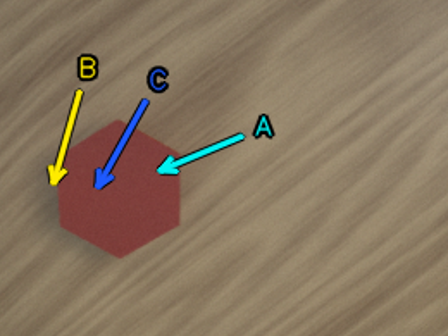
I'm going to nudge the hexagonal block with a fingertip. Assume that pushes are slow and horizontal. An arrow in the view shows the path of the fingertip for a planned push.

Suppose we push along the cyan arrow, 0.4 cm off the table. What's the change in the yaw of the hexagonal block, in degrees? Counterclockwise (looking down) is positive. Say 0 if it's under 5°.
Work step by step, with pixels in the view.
The push goes from (241, 136) to (160, 170).
In the view, it goes mostly left.
The center of mass is at (119, 189).
The push's line passes through the center of mass.
Pushing left, through the center of mass, slides it with almost no turn.
Answer: 0
